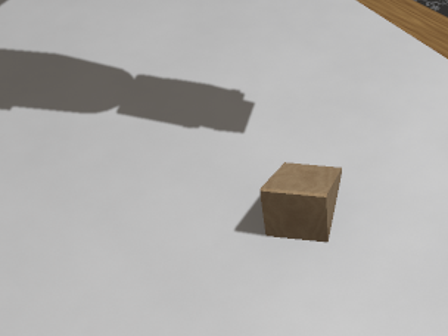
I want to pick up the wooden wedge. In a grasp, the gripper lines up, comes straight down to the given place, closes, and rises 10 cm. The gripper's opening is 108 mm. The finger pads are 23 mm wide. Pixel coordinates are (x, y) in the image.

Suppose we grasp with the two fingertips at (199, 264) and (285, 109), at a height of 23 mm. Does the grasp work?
No
